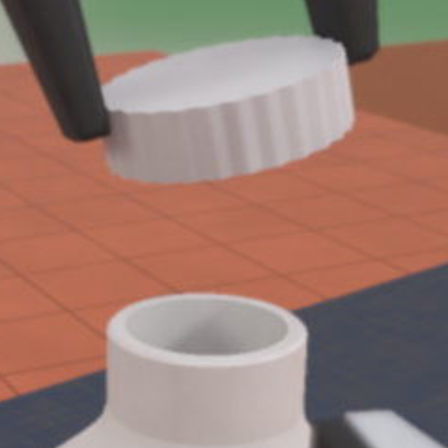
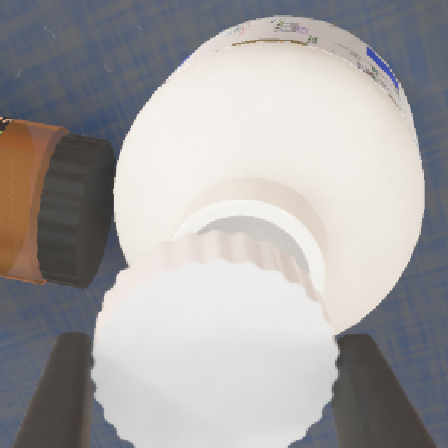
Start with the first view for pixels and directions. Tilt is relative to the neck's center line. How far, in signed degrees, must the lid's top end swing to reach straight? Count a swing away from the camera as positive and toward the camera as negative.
+4°

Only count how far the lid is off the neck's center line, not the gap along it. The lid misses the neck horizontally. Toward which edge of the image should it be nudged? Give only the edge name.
left

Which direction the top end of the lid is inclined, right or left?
It is inclined to the left.

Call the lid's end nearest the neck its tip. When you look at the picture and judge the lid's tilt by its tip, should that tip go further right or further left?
The tip should go further left.

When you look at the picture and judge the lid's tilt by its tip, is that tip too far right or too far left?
The tip is too far right.

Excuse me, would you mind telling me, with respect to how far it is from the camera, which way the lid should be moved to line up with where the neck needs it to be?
Farther from the camera

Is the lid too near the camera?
Yes

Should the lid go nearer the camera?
No
